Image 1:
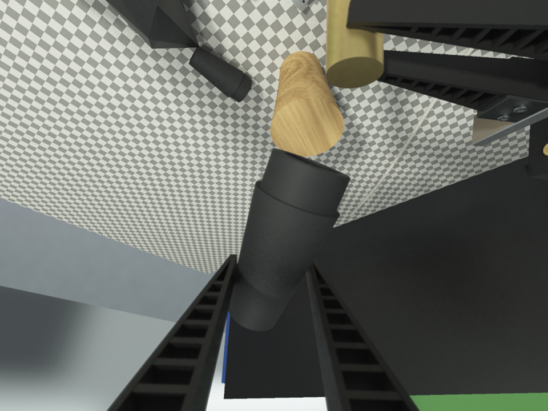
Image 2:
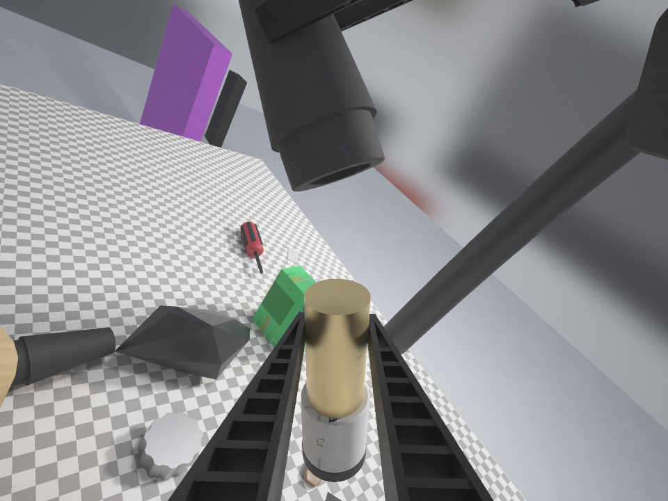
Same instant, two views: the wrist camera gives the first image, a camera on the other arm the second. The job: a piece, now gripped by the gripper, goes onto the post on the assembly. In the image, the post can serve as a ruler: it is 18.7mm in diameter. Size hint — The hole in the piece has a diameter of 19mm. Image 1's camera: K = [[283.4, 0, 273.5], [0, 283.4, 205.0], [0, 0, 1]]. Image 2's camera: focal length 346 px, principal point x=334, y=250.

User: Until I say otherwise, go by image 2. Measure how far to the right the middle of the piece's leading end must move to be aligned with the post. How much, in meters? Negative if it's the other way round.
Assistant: 0.000
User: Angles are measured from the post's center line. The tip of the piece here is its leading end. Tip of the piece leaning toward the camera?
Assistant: Yes
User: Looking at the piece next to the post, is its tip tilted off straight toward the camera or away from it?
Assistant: Its tip is tilted off toward the camera.
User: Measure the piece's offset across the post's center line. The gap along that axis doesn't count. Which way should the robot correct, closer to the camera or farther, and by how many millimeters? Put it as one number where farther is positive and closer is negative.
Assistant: -13 mm
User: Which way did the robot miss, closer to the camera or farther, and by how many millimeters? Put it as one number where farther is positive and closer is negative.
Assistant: +13 mm
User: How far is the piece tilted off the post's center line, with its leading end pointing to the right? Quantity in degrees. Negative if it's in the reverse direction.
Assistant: 20
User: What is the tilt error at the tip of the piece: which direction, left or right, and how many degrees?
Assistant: Right, 20°
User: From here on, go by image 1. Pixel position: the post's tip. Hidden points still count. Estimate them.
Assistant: x=353, y=74
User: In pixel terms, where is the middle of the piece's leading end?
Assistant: x=311, y=162
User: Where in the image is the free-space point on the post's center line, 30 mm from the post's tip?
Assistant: x=353, y=161
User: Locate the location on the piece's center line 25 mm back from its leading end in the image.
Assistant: x=284, y=230
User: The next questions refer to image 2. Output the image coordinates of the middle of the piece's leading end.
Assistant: x=338, y=175
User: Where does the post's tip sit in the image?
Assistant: x=337, y=295
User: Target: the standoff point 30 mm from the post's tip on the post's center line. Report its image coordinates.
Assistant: x=339, y=190
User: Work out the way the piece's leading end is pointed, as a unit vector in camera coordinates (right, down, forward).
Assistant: [0.32, 0.94, 0.09]
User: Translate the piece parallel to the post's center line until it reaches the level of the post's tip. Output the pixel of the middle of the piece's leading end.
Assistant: x=336, y=271
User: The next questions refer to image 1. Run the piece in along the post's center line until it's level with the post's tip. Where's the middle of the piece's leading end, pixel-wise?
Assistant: x=313, y=74
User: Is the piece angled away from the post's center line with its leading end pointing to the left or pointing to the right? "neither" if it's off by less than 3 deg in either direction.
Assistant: right
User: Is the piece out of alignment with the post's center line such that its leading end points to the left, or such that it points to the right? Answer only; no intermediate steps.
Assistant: right
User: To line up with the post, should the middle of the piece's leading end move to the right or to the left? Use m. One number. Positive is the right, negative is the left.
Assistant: 0.013
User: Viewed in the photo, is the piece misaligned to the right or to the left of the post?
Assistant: Left
